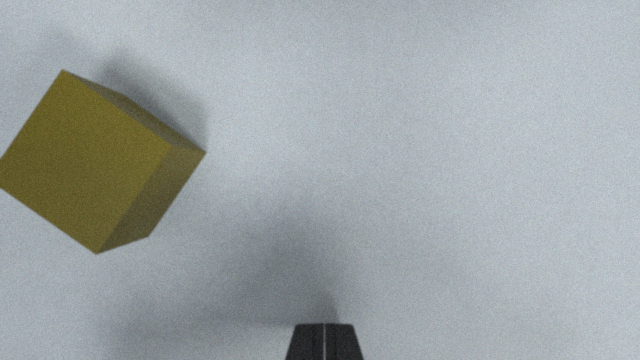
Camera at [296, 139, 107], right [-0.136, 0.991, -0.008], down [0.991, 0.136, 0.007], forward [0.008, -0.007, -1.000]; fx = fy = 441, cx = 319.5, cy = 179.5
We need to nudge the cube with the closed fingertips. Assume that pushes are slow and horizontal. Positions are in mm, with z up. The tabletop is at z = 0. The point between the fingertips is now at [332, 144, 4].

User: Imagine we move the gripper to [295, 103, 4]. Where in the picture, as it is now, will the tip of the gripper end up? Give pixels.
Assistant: [172, 151]

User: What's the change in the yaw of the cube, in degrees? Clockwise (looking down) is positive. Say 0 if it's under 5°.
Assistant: -17
